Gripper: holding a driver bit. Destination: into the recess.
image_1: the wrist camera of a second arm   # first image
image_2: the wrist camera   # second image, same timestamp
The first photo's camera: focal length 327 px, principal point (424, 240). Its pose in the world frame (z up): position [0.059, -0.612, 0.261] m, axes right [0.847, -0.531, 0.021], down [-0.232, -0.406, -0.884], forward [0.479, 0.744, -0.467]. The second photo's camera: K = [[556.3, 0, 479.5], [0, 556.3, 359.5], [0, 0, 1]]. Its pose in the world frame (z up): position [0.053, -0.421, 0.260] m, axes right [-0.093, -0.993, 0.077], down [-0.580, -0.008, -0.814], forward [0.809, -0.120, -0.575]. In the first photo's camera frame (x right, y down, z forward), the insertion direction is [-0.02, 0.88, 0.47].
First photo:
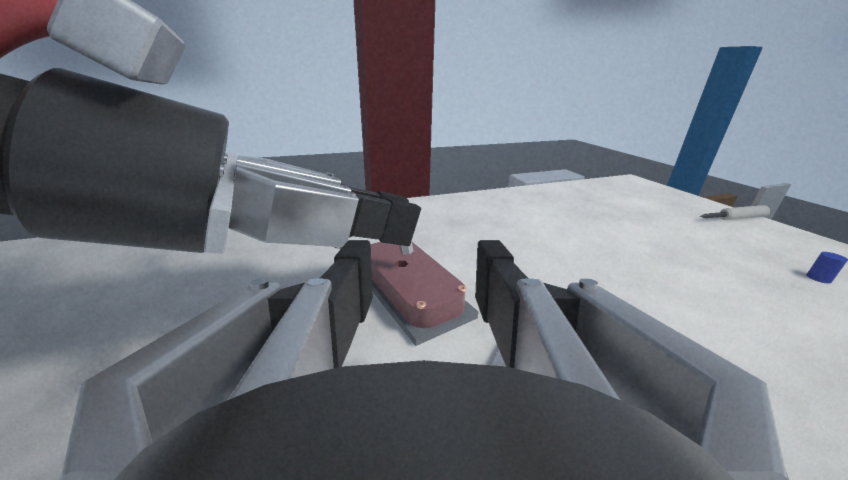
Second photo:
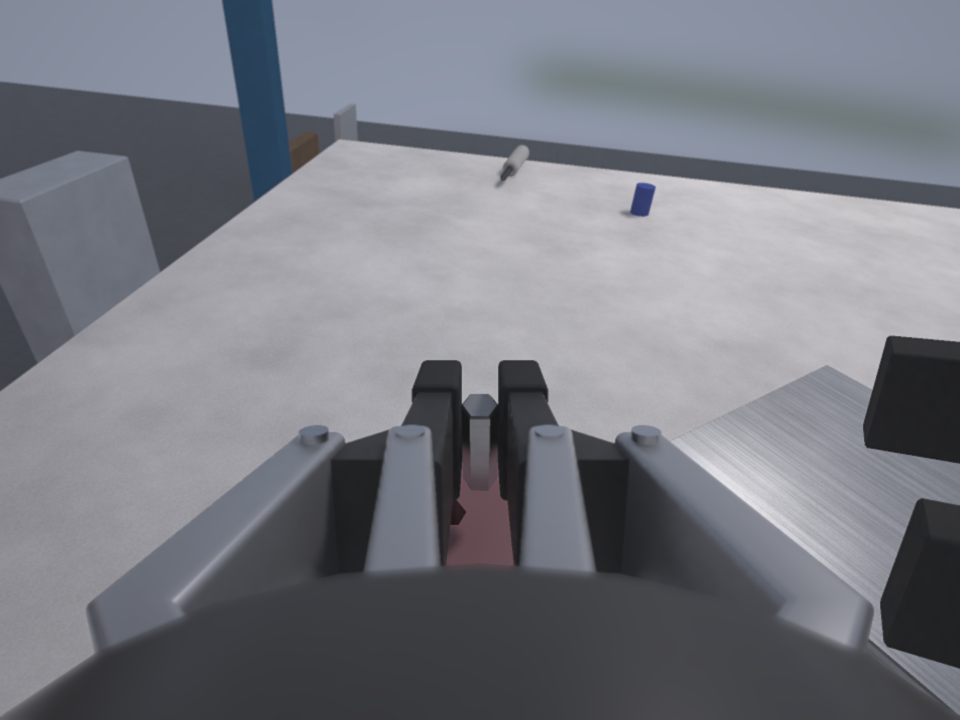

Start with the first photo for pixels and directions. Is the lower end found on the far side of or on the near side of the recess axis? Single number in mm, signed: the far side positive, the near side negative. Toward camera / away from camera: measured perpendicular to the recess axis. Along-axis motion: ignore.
-6.9
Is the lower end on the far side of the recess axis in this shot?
No
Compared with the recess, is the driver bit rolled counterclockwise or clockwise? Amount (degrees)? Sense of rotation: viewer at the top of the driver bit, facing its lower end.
Clockwise, 5.4°
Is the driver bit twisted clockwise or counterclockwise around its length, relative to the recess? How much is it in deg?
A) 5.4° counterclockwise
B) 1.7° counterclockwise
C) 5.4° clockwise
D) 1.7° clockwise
C
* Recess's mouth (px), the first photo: (401, 263)
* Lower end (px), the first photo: (407, 252)
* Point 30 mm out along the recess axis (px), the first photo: (401, 226)
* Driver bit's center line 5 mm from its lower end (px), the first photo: (405, 246)
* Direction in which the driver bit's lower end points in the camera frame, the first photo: [0.15, 0.87, 0.46]
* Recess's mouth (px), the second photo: (448, 512)
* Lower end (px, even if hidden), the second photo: (479, 479)
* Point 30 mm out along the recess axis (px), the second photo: (454, 434)
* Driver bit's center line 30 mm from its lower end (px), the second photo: (479, 406)
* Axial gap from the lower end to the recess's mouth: 13.4 mm
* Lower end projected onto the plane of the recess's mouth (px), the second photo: (476, 511)
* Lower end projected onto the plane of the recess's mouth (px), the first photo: (407, 268)
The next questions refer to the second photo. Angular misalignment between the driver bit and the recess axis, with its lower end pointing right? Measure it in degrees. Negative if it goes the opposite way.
4.0
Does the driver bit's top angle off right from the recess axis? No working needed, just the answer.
No
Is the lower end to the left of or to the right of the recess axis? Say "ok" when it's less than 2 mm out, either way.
Right
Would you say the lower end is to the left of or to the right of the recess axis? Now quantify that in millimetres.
Right, 7.8 mm
